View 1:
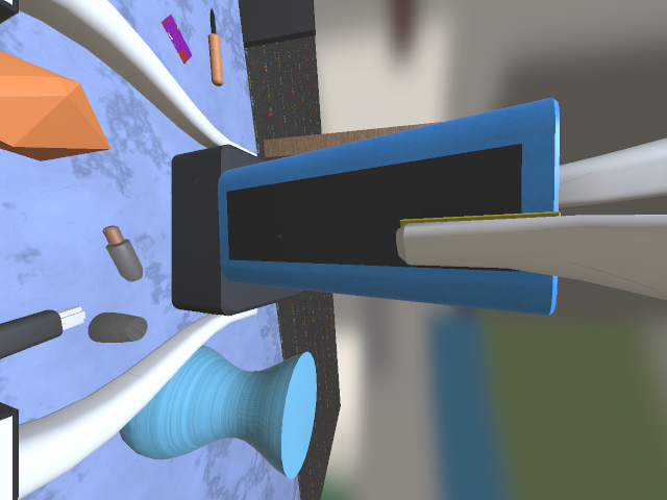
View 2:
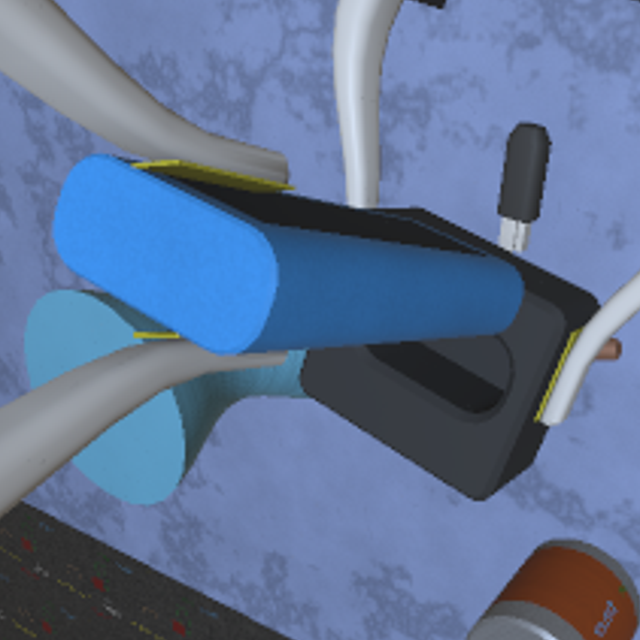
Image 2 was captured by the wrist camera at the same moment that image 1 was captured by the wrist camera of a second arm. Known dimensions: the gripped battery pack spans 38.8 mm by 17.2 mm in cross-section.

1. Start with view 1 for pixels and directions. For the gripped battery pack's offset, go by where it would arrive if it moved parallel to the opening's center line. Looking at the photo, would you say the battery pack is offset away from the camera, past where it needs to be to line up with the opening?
No

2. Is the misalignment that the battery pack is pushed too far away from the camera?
No

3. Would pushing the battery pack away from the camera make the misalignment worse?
No

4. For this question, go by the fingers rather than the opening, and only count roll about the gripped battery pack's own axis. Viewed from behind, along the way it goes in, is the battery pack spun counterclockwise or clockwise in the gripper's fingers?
clockwise

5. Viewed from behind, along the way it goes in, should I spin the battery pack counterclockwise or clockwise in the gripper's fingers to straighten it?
counterclockwise

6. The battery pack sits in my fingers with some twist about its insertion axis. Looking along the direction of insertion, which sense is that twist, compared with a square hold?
Clockwise

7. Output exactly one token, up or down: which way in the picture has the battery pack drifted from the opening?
up

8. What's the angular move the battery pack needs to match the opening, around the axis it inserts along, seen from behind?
3 degrees clockwise

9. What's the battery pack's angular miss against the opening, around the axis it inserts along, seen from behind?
3 degrees counterclockwise

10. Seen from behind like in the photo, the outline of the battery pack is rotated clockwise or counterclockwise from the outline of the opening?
counterclockwise

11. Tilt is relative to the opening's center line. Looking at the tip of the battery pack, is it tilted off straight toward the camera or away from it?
Away

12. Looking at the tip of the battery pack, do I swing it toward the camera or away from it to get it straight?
Toward
